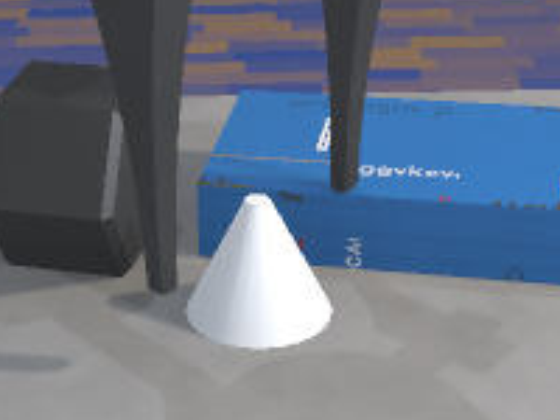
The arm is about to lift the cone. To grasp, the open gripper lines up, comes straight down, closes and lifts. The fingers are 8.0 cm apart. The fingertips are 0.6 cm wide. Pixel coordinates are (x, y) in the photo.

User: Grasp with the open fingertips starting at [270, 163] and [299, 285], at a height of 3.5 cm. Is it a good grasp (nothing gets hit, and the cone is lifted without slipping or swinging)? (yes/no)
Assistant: no
